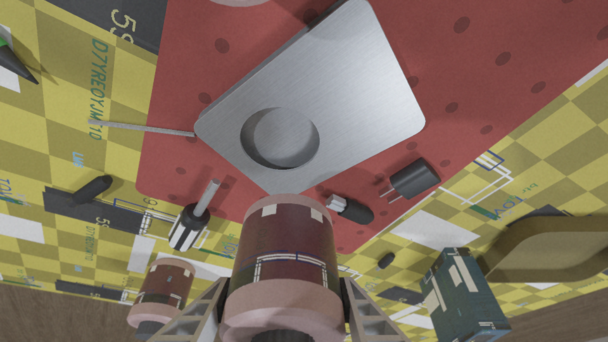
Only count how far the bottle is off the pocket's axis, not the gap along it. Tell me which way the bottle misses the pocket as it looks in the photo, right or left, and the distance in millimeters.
Right, 8.5 millimeters
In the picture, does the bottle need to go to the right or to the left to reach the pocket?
It needs to go to the left.
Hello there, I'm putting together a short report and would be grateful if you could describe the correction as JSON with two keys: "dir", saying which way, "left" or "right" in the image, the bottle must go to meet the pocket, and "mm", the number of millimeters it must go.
{"dir": "left", "mm": 8.5}
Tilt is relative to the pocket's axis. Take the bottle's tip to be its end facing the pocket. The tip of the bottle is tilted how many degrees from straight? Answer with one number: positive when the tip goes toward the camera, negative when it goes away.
-5.2°
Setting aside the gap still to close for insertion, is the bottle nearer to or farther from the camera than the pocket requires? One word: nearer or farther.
farther
